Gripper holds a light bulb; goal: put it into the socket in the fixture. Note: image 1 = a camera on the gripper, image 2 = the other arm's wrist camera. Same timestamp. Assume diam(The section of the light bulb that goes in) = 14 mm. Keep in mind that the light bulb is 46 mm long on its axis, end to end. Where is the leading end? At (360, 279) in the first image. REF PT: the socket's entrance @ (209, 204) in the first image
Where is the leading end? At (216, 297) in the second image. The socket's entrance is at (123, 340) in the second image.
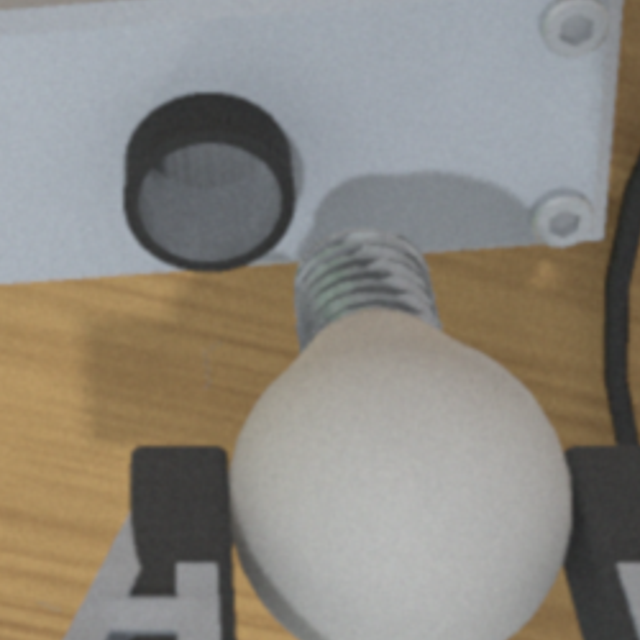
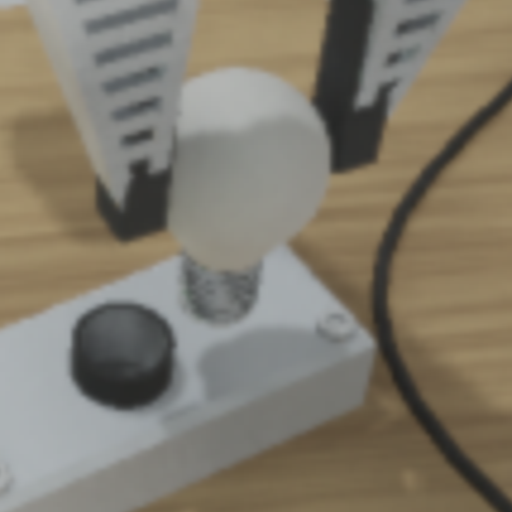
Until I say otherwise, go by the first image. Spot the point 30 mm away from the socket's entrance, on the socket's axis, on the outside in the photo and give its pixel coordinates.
(218, 394)
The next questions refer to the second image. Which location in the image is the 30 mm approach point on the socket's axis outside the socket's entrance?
(133, 217)
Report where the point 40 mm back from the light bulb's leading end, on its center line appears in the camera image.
(240, 121)
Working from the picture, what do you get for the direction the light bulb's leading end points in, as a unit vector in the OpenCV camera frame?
[0.04, 0.67, 0.74]
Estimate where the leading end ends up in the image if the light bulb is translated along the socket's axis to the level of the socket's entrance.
(211, 329)
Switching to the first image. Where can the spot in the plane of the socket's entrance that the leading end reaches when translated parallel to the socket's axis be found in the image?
(352, 233)
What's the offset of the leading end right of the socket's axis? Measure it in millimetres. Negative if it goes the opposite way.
+15
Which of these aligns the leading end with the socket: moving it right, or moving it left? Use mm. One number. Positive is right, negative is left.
-15
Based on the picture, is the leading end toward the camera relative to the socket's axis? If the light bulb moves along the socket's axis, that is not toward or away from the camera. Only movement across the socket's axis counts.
No
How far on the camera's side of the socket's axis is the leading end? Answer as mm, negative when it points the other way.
-6
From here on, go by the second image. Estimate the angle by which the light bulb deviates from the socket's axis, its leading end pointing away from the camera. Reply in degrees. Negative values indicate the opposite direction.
0
